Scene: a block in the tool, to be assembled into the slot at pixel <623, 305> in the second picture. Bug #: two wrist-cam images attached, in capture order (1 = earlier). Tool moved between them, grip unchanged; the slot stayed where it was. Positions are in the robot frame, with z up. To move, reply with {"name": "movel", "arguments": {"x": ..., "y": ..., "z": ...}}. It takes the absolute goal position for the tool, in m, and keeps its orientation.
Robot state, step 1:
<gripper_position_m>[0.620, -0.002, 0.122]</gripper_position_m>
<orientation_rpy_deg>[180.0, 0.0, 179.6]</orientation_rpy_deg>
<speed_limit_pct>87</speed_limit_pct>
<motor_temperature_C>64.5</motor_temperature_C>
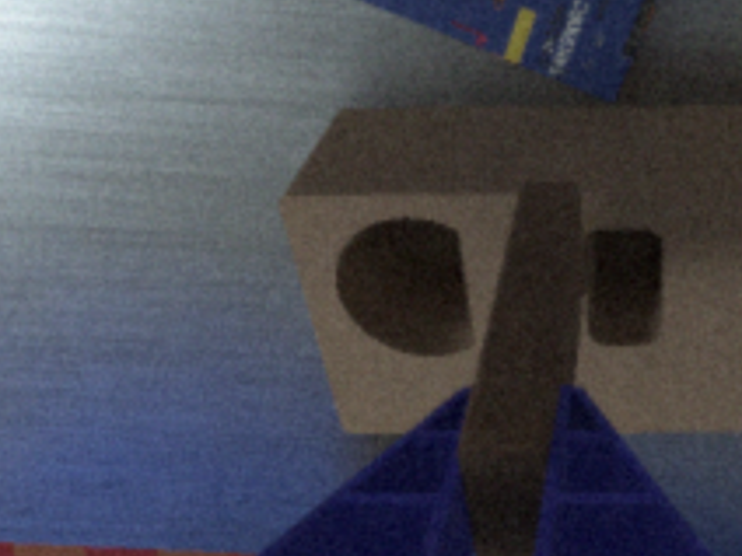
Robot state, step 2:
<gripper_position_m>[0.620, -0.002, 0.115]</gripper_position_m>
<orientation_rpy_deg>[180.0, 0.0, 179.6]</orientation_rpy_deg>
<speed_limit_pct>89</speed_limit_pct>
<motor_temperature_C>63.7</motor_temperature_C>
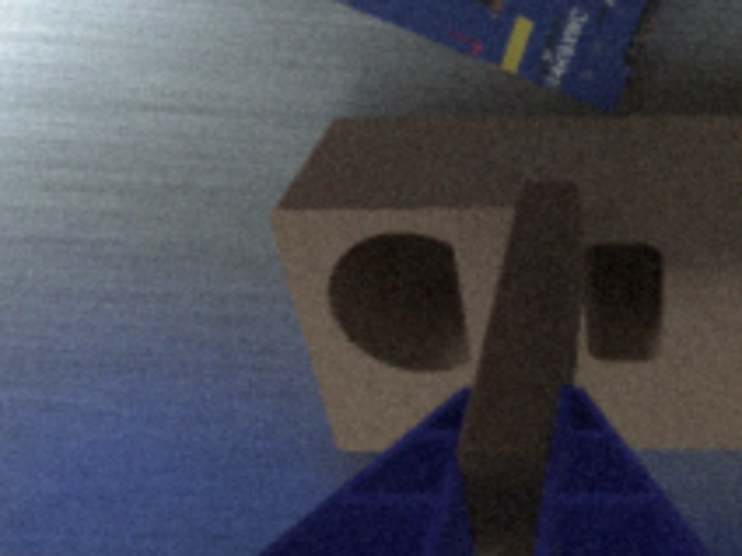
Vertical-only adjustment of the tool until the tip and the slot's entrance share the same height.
{"name": "movel", "arguments": {"x": 0.620, "y": -0.002, "z": 0.113}}
